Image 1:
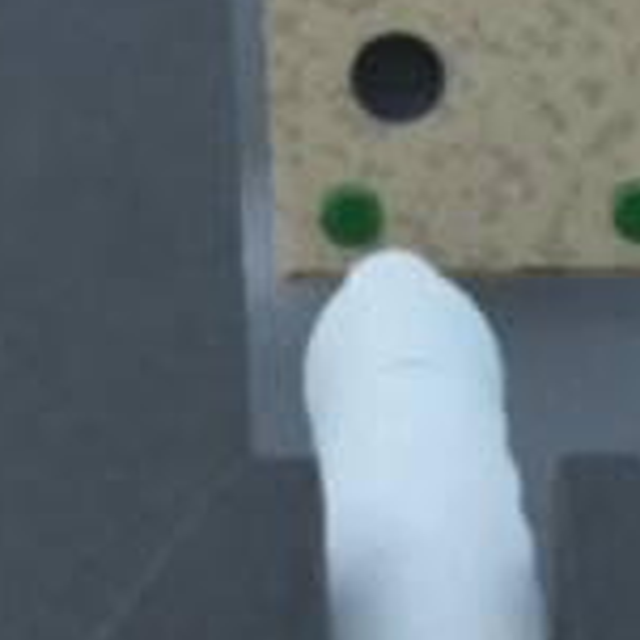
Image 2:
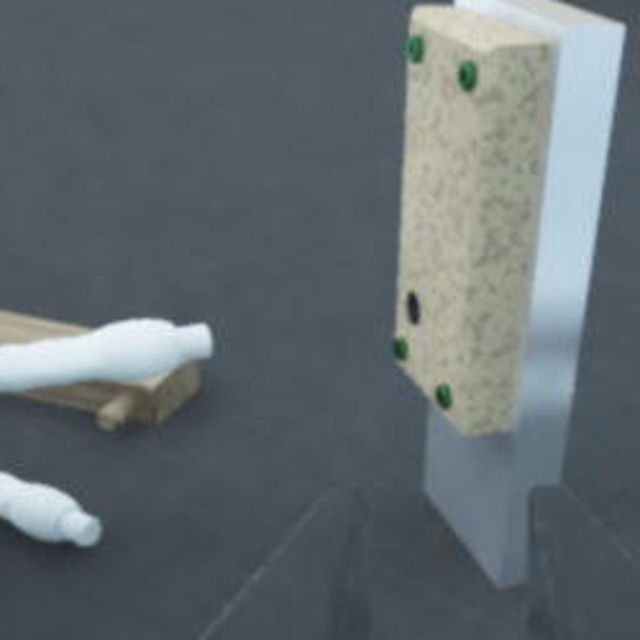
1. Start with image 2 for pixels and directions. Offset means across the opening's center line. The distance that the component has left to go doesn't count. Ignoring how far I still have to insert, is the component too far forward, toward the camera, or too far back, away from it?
It's too far back.

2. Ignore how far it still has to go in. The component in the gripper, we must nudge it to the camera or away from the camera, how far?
To the camera, 0.6 mm.

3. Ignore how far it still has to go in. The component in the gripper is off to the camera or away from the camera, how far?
Away from the camera, 0.6 mm.

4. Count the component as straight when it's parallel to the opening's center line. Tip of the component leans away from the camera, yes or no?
Yes

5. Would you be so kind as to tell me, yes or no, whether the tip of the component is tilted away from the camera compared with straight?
Yes

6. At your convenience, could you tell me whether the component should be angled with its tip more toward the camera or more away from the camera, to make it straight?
Toward

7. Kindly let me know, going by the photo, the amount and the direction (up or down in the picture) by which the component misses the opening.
Down, 1.3 mm

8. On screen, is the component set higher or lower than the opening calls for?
lower
